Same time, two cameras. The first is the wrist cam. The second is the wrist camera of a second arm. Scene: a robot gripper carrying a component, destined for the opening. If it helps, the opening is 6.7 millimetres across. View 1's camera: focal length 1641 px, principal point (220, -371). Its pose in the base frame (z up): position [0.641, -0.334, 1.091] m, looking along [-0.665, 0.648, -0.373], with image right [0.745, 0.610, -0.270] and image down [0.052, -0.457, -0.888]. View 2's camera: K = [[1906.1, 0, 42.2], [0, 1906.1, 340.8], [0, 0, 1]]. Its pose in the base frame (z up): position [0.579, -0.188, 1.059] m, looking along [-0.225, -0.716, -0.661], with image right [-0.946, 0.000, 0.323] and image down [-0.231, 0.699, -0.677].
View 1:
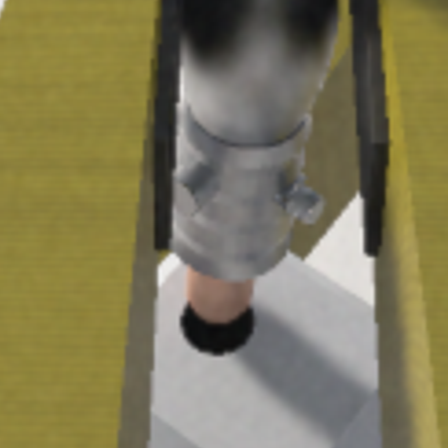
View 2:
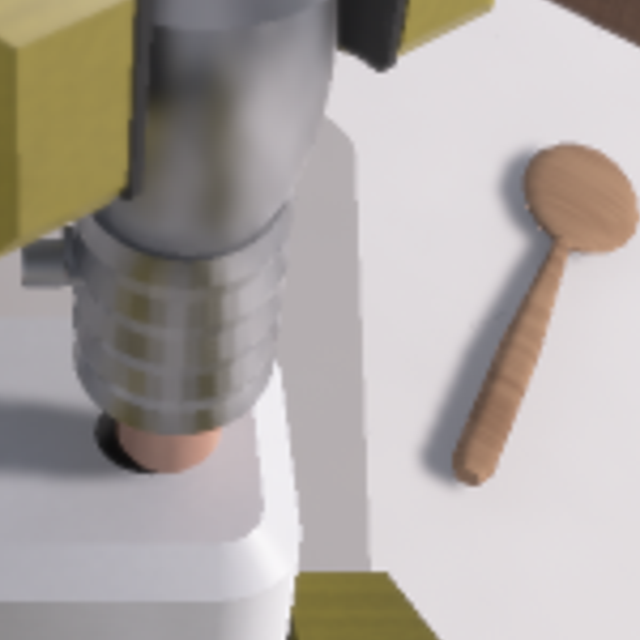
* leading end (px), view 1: (216, 302)
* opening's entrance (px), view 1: (217, 321)
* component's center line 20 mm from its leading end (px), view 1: (241, 137)
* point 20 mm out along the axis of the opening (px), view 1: (213, 179)
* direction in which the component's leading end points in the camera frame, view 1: [-0.10, 0.88, 0.46]
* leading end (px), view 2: (167, 441)
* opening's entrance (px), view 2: (150, 433)
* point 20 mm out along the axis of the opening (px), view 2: (165, 175)
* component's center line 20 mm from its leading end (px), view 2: (181, 229)
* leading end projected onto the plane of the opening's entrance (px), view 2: (167, 447)
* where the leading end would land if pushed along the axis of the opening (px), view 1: (216, 305)
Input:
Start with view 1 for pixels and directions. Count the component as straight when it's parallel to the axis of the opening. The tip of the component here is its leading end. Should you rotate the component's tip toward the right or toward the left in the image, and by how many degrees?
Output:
Toward the right, 7°
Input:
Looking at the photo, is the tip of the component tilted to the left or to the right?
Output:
To the left.
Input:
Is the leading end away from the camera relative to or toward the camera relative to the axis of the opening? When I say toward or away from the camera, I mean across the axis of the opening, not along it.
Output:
away
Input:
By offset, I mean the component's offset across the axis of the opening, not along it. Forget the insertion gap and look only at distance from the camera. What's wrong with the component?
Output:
Too far from the camera.
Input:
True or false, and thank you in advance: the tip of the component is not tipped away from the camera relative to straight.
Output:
True
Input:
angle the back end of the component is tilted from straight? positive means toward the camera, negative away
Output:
-7°
